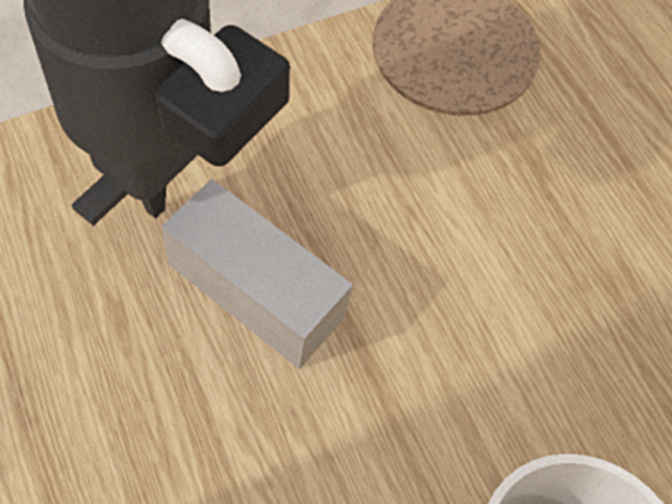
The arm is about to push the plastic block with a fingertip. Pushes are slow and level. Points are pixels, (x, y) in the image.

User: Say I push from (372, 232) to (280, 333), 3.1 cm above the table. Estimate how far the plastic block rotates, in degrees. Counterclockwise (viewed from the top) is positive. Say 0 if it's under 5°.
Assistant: -40
